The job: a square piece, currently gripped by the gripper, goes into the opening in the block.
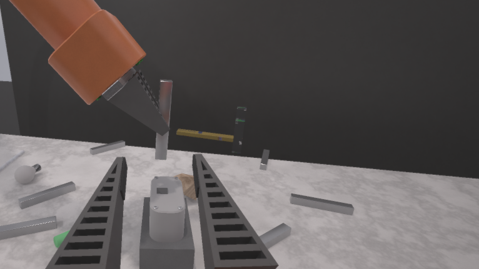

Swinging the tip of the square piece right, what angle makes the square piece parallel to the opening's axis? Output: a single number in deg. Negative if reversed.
2

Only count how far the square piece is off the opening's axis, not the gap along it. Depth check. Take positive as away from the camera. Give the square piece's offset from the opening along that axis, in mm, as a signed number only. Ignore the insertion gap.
-3.6

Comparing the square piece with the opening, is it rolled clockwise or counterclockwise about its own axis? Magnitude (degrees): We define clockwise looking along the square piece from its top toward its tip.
Unclear from this view: probably between 11° clockwise and 30° counterclockwise. I'd look again from closer, or from another side.
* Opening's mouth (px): (162, 190)
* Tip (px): (160, 157)
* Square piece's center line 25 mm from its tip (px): (162, 132)
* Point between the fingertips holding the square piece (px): (165, 129)
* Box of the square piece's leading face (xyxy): [155, 155, 165, 160]
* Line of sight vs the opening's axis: 58°
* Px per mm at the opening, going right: 1.0
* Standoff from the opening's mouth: 38.5 mm
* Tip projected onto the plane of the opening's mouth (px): (159, 192)
